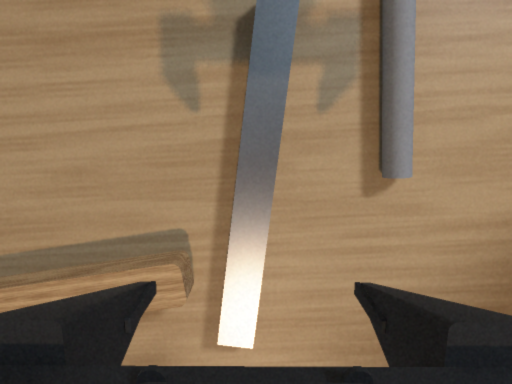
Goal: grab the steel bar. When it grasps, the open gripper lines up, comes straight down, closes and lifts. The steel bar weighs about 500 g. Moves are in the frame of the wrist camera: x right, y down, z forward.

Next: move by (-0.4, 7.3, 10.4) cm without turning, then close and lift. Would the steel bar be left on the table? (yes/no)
yes

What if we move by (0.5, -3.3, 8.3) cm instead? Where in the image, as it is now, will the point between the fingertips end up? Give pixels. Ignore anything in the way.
(264, 190)

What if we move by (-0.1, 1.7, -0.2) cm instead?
(253, 342)

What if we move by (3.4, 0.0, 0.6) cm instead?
(350, 282)

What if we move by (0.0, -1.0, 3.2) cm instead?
(255, 242)

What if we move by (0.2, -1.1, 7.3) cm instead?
(259, 228)

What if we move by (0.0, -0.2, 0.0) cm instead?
(255, 281)

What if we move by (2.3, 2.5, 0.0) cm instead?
(324, 363)

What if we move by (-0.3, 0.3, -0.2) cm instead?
(246, 298)
